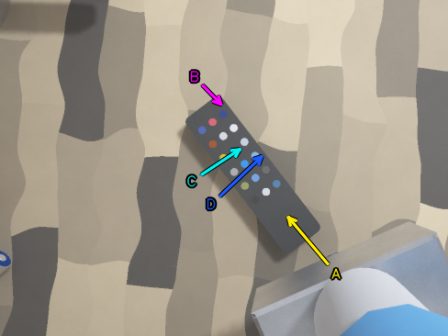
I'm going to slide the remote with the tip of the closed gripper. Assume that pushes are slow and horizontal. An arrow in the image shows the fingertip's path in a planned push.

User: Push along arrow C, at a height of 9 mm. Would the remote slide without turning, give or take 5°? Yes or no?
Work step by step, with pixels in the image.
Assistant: The push goes from [201, 174] to [239, 149].
In the image, it goes mostly right.
The center of mass is at [253, 174].
The push's line passes above the center of mass.
Pushing right, above the center of mass, turns it clockwise.
Answer: No
